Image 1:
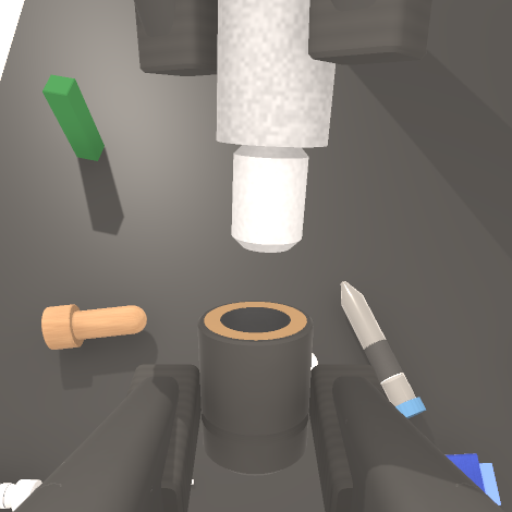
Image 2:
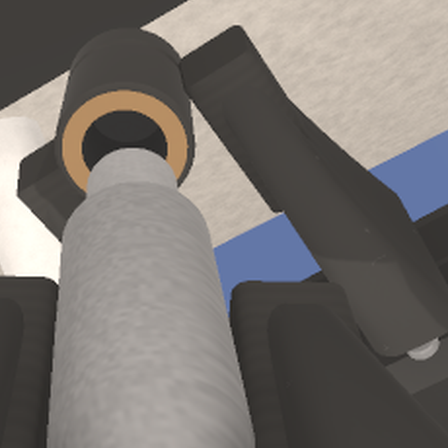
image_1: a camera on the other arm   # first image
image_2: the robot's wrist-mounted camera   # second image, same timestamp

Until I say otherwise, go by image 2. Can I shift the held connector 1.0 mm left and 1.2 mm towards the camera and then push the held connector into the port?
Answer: No. That move goes the wrong way. Swing the held connector's rear end 3° left, pivoting on its tip. Shift the held connector 1.0 mm left and 1.2 mm away from the camera. Then slide it straight in.
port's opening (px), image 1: (255, 319)
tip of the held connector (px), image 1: (266, 246)
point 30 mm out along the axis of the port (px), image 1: (256, 103)
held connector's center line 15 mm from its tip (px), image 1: (272, 134)
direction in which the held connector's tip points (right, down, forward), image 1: [-0.04, 0.91, 0.41]
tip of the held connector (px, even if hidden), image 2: (131, 182)
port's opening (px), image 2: (124, 149)
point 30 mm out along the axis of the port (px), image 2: (117, 284)
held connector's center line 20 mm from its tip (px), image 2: (138, 281)
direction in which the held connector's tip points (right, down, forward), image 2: [-0.04, -0.47, 0.88]
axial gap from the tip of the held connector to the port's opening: 11.2 mm
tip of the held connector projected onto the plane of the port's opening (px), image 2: (133, 141)
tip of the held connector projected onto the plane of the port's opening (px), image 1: (265, 318)

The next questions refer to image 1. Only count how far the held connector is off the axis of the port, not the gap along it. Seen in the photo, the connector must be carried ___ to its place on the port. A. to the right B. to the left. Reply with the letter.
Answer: B

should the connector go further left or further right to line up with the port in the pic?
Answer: further left

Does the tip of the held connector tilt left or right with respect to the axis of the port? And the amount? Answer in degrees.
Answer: 2° left

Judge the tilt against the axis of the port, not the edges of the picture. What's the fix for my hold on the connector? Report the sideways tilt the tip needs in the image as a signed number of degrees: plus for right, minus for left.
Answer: 2°
